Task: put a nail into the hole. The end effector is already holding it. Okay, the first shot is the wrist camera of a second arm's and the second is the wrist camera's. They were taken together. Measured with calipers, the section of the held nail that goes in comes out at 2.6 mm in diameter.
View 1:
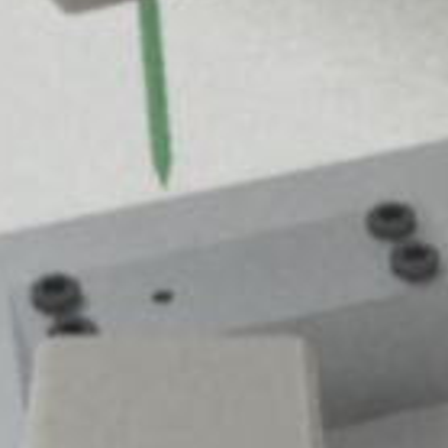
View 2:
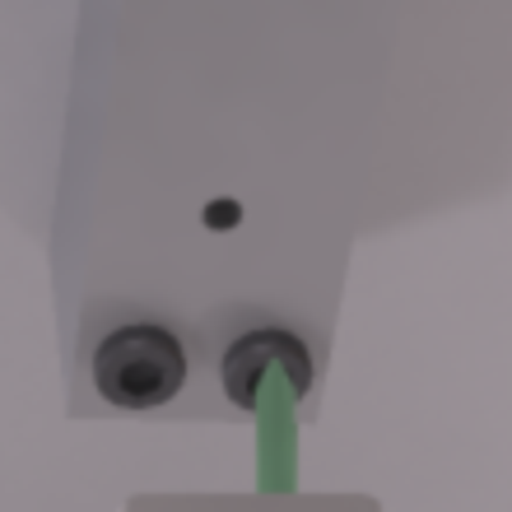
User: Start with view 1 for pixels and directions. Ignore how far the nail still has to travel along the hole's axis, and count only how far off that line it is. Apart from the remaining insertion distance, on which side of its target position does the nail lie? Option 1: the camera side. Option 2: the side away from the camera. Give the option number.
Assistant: 1
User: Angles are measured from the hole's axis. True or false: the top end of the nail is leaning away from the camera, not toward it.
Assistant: True
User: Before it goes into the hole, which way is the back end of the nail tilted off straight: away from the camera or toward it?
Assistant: The back end is tilted 8° away from the camera.
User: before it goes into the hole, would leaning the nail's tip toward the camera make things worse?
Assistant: yes
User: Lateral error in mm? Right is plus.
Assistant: 1.3 mm
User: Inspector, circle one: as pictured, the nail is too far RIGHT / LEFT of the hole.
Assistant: Right
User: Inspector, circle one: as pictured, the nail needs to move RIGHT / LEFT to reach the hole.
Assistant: Left
